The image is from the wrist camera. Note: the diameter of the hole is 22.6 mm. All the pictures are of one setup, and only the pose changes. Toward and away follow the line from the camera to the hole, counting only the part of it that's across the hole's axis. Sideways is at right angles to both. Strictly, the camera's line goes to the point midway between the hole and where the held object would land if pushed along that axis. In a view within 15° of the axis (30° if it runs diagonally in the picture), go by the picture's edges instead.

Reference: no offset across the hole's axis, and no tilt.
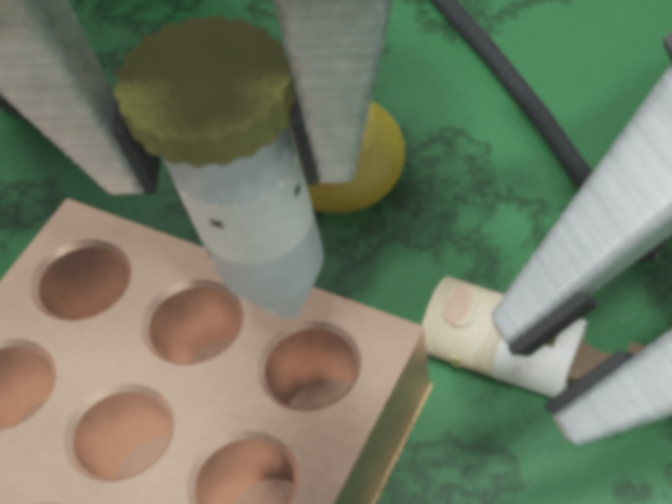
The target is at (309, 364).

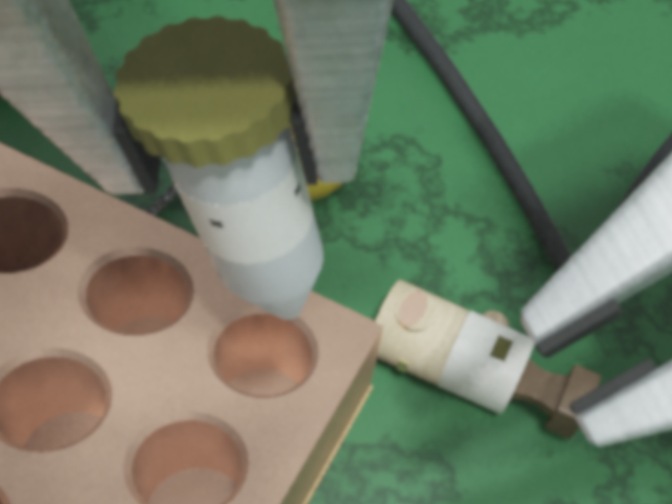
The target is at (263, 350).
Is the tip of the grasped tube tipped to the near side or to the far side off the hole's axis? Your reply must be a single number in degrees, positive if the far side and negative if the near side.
1.0
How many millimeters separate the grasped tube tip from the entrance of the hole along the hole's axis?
18.1 mm

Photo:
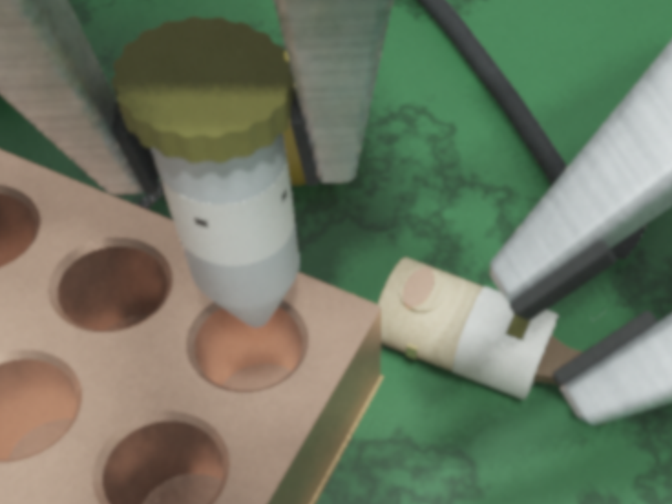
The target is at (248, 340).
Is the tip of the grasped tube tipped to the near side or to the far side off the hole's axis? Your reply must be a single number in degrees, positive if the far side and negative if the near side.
-0.5
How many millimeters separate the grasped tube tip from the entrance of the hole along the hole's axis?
0.2 mm

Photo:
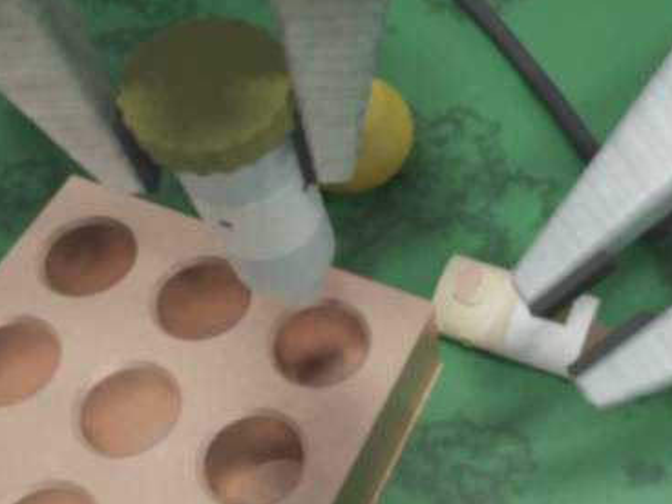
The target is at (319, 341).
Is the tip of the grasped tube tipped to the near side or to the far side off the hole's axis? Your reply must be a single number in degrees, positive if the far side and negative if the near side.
3.5
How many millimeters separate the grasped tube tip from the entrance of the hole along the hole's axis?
20.1 mm

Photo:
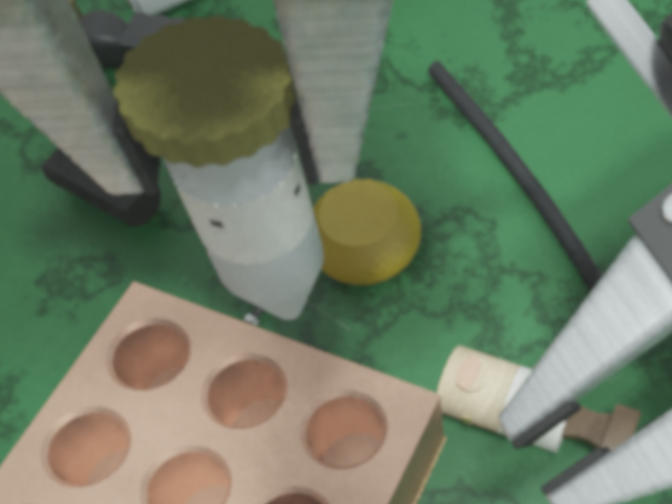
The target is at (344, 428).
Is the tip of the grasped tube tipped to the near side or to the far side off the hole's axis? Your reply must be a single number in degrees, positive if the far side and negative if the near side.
0.3
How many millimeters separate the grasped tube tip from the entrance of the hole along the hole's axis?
65.8 mm

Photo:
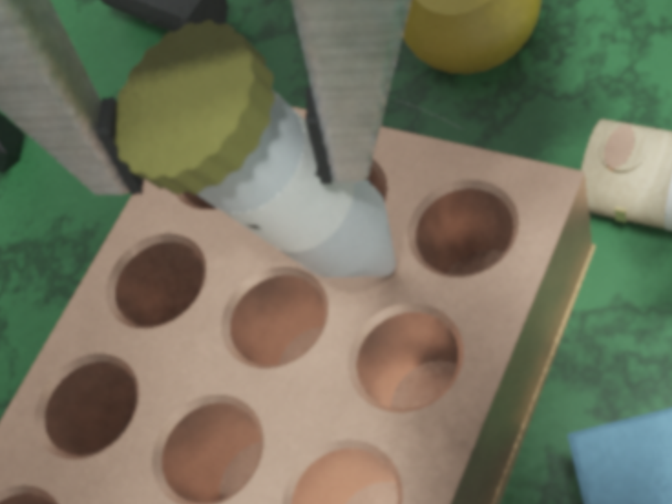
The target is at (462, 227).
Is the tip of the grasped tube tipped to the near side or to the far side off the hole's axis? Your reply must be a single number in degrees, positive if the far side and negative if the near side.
1.0
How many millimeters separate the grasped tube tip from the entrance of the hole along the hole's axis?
3.3 mm

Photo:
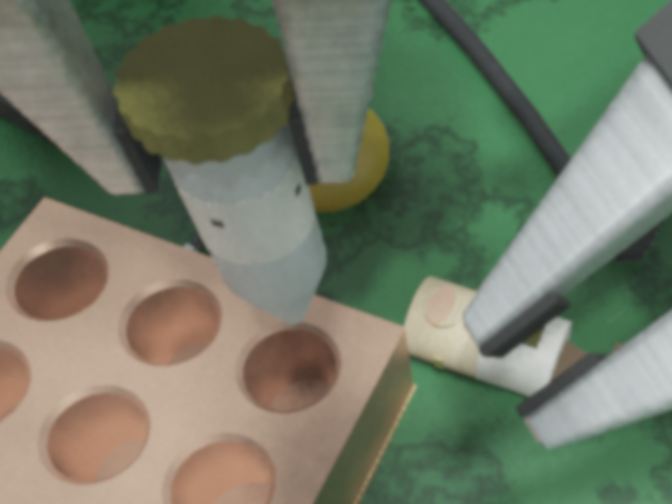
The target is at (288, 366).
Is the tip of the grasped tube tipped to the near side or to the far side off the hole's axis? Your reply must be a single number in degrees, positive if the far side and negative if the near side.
-1.7
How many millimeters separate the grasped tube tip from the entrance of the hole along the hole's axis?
22.6 mm

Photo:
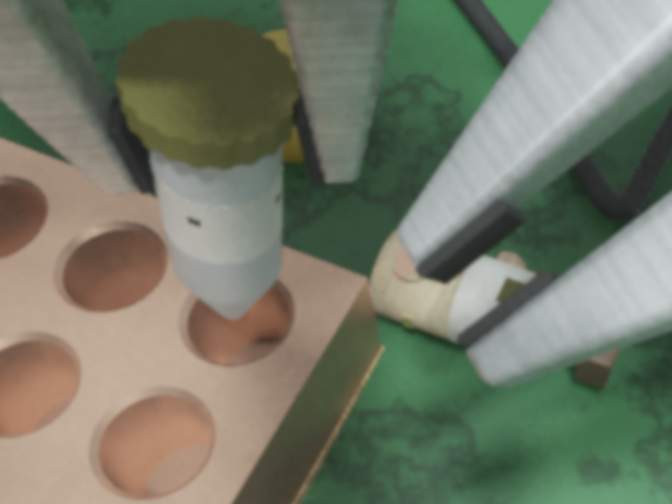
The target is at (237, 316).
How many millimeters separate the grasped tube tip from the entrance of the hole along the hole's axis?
3.1 mm
